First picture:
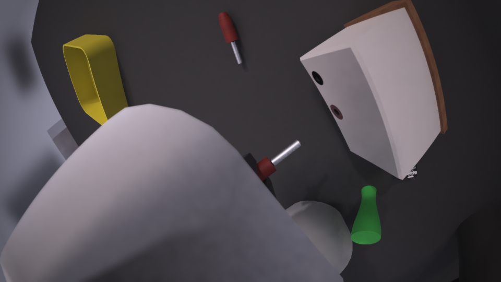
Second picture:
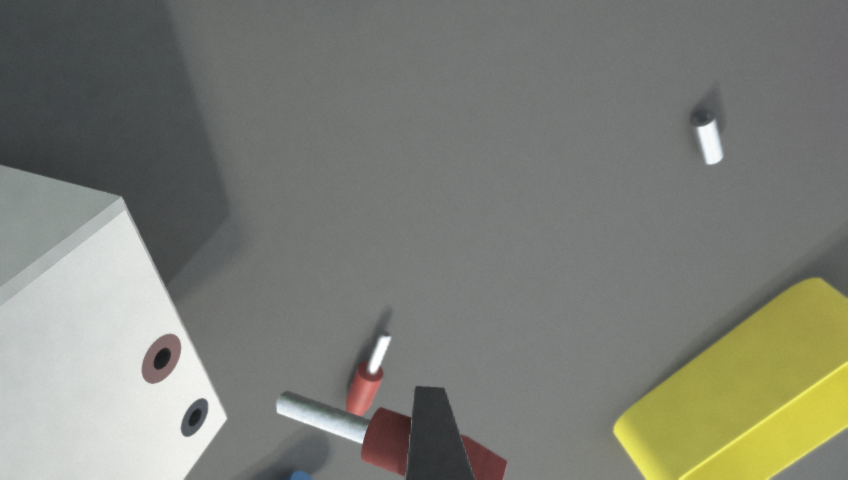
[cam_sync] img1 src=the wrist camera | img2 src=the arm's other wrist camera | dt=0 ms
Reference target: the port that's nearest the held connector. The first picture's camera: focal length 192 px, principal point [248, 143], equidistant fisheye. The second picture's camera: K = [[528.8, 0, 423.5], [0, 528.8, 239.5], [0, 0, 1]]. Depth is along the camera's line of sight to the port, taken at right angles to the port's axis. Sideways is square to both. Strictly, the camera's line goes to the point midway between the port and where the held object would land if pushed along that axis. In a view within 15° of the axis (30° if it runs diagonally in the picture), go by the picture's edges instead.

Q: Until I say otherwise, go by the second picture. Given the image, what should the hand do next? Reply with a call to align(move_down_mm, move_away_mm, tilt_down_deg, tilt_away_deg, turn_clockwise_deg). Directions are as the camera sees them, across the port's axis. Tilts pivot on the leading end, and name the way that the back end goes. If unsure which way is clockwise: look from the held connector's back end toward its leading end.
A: align(0.0, 0.0, 0, 0, 0)
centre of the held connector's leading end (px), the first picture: [299, 141]
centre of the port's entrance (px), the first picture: [336, 112]
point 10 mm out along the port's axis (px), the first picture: [323, 123]
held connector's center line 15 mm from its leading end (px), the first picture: [276, 159]
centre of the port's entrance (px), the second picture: [162, 358]
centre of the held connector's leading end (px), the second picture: [280, 400]
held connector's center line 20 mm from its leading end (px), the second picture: [383, 437]
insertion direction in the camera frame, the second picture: [-0.94, -0.23, 0.27]
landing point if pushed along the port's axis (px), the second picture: [162, 358]
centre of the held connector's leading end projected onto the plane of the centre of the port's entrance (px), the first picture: [336, 112]
